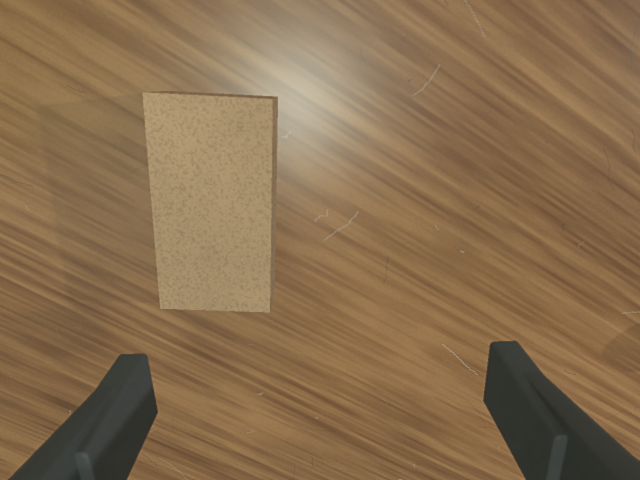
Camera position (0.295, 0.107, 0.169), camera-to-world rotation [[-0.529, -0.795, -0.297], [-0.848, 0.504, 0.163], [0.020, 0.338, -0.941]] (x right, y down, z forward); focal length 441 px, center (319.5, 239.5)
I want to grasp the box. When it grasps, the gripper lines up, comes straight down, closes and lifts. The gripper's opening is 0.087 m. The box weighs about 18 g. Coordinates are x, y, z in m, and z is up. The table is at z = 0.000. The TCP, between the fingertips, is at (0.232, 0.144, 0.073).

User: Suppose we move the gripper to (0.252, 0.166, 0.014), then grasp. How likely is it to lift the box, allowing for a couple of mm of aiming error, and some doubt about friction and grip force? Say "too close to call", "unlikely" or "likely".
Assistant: likely

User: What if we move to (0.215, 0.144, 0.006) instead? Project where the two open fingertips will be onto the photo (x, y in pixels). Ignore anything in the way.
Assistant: (233, 307) and (442, 300)

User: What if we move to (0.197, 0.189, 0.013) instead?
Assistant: (168, 398) and (371, 391)

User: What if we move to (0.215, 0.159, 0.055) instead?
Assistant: (169, 407) and (443, 397)
